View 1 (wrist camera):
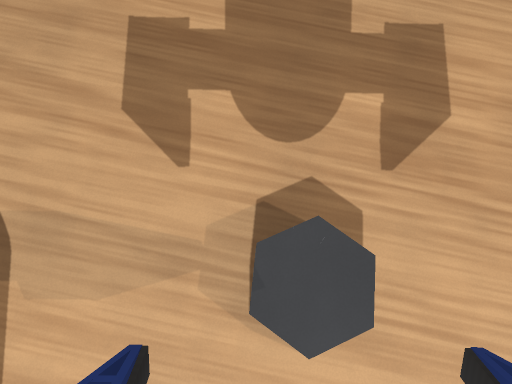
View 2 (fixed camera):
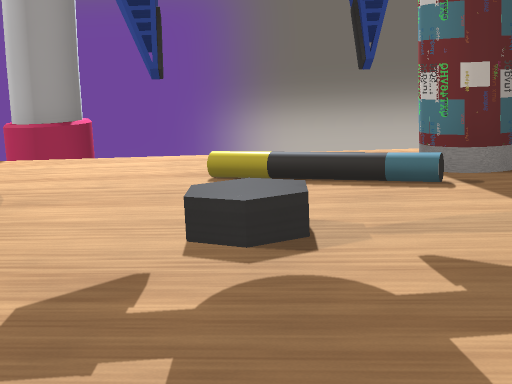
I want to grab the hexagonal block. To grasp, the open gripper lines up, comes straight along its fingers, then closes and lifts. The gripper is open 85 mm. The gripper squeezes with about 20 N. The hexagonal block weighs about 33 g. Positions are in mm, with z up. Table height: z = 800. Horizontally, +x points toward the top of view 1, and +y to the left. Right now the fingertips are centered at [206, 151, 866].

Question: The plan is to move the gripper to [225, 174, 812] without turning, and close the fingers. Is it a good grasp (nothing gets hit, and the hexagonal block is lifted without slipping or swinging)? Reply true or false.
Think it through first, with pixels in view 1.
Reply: Open fingertips: [127, 293] and [335, 295]
Their height above the table: 12 mm
Way in: a finger hits the hexagonal block at [349, 317].
Answer: false

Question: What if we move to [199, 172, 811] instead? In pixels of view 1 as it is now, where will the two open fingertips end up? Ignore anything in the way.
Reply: [125, 360] and [341, 361]

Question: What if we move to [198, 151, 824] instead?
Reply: [174, 369] and [406, 371]

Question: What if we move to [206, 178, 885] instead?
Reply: [7, 371] and [389, 374]

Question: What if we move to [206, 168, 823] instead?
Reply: [128, 344] and [358, 346]
